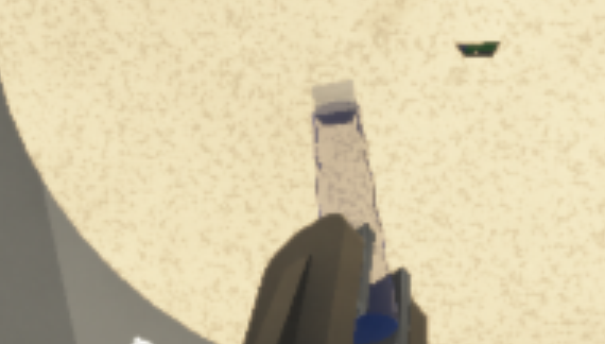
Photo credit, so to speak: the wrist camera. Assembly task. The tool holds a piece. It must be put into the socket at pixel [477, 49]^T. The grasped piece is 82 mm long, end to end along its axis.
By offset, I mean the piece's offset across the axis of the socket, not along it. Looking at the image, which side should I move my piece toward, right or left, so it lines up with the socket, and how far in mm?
Right, 21 mm
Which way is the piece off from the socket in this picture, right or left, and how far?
Left, 21 mm
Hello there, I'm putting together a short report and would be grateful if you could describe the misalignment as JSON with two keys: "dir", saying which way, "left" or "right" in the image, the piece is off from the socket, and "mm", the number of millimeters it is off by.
{"dir": "left", "mm": 21}
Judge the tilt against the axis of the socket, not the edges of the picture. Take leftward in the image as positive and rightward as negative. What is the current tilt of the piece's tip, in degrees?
9.5°
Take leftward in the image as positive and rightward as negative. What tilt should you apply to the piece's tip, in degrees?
-9.5°
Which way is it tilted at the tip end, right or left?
left
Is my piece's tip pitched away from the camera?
Yes.
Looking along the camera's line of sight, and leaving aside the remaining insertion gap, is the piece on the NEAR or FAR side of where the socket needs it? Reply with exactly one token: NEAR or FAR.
FAR
